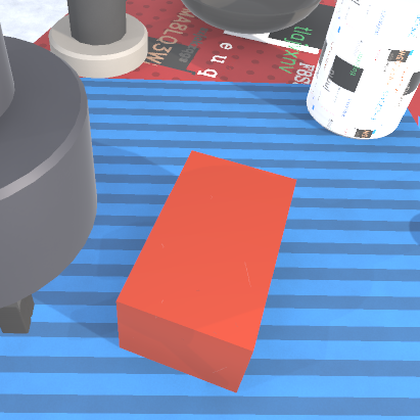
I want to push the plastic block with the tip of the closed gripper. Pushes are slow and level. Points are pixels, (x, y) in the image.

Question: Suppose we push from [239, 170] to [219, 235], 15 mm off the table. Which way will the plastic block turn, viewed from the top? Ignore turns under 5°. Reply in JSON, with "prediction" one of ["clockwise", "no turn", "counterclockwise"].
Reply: {"prediction": "no turn"}
